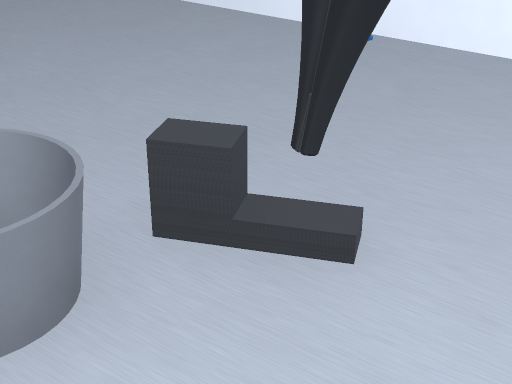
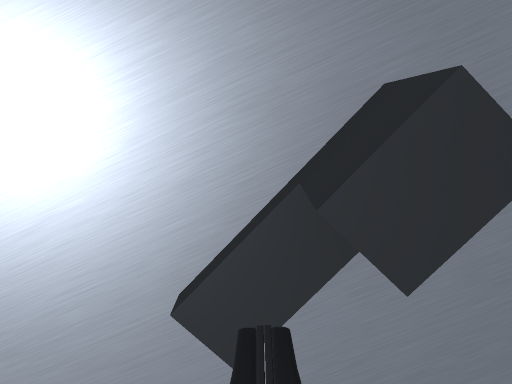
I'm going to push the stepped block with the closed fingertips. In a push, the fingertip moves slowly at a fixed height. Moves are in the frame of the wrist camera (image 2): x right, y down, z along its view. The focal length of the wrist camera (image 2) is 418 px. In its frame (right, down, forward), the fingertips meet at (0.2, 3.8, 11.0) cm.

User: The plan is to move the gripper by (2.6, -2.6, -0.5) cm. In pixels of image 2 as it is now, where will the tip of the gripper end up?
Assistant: (367, 239)

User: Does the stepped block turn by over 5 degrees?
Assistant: No.

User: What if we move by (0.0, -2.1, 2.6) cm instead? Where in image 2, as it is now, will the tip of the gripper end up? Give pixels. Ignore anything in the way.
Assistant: (262, 245)

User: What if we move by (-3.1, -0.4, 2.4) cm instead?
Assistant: (165, 299)

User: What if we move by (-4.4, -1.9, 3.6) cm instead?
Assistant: (134, 248)

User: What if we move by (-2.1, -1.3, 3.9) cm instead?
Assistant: (204, 262)

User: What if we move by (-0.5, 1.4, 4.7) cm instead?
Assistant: (249, 331)

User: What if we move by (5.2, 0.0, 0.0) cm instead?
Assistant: (463, 338)

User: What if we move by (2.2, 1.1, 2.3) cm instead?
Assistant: (332, 348)
